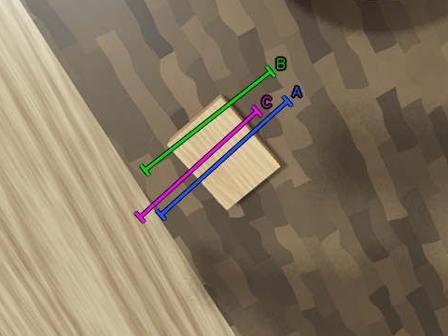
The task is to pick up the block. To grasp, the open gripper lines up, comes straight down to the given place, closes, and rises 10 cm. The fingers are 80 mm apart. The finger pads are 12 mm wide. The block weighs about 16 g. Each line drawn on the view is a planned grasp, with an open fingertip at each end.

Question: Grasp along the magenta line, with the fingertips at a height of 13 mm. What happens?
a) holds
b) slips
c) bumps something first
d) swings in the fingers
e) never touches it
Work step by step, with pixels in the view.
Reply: Open fingertips: [139, 217] and [256, 111]
Way in: clear.
The fingers overlap it by 6 mm from their tips.
Width at the pads: 34 mm
Once gripped, the pads press on it head-on.
Weight: about 16 g
Center of mass: [223, 151], 5 mm horizontally from the middle of where it's gripped
The pads can hold that.
Answer: a
